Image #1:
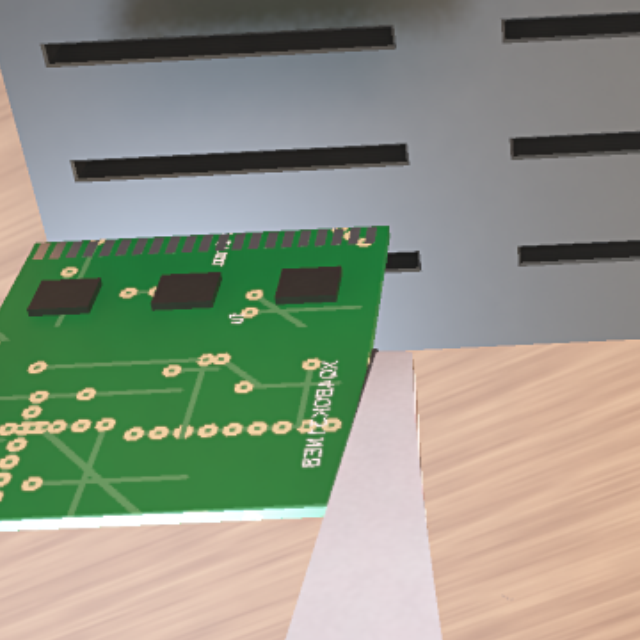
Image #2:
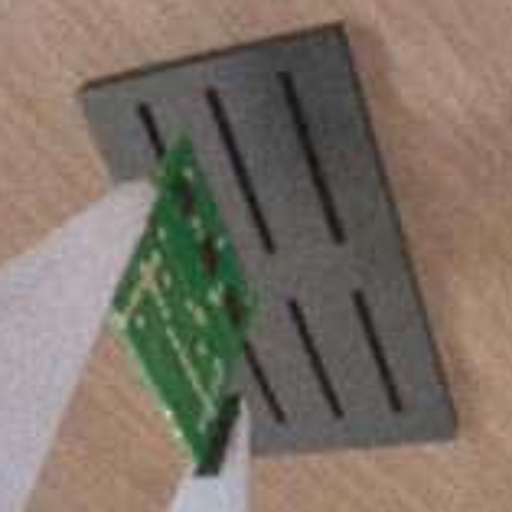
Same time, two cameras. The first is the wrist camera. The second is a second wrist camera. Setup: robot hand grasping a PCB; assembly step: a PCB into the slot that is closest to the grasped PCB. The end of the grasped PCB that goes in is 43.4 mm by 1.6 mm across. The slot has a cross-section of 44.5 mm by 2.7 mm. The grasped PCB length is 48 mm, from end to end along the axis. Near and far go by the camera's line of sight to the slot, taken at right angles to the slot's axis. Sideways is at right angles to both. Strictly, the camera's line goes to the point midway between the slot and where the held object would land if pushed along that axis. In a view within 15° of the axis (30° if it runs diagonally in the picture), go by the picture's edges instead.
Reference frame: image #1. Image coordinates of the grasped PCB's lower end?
(212, 238)
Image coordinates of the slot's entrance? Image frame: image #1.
(240, 162)
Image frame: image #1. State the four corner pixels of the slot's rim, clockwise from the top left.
(72, 162), (404, 145), (406, 163), (77, 180)
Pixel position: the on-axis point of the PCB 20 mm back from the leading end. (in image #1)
(178, 338)
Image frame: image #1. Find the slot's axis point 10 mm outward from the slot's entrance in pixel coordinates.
(226, 201)
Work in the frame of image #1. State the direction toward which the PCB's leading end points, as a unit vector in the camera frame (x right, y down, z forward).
[0.00, -0.51, 0.86]
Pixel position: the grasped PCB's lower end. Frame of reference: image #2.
(220, 220)
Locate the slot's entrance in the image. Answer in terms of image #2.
(241, 175)
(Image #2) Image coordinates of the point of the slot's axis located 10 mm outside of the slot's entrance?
(231, 199)
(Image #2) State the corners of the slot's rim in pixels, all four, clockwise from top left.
(203, 90), (215, 87), (277, 253), (267, 254)
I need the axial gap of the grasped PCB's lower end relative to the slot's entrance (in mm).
18.6
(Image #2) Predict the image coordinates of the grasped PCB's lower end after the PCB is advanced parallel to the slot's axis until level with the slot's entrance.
(241, 175)
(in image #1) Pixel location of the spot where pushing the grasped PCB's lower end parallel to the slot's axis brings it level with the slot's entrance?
(239, 162)
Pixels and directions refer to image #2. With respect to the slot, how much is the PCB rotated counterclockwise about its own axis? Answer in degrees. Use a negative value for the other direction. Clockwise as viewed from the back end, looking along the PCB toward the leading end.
0
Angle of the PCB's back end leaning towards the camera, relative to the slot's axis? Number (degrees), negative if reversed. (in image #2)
0
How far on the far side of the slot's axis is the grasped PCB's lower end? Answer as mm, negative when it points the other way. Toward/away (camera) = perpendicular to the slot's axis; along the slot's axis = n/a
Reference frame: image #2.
-0.1
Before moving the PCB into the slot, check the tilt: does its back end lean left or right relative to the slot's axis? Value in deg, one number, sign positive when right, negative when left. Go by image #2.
0
